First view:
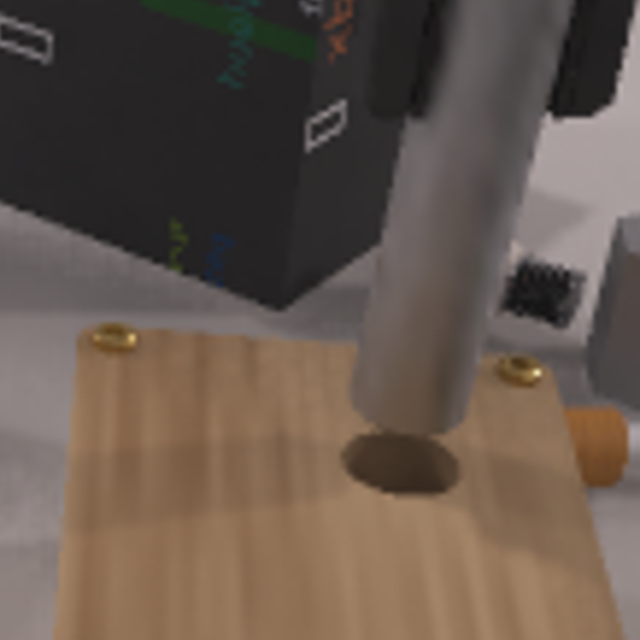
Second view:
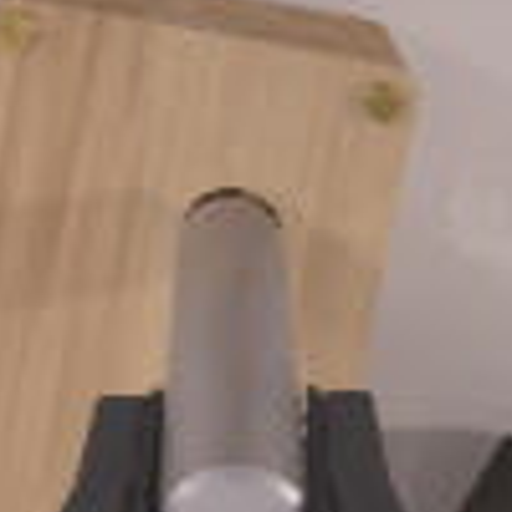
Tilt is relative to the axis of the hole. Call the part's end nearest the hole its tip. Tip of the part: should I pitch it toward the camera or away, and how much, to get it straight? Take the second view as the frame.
Away, 2.9°
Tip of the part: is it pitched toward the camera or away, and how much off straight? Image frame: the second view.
Toward, 2.9°
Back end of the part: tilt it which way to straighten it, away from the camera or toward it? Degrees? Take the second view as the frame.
Toward the camera, 2.9°
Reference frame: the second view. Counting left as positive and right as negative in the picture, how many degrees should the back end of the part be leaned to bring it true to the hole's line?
1.6°
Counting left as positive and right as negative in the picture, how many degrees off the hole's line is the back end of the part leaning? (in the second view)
-1.6°
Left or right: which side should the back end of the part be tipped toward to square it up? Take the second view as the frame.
Left
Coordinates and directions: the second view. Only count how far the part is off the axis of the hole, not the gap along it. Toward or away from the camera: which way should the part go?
Away from the camera
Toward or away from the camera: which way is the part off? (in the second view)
Toward the camera
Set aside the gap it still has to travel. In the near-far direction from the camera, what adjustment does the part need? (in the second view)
Move it farther from the camera.
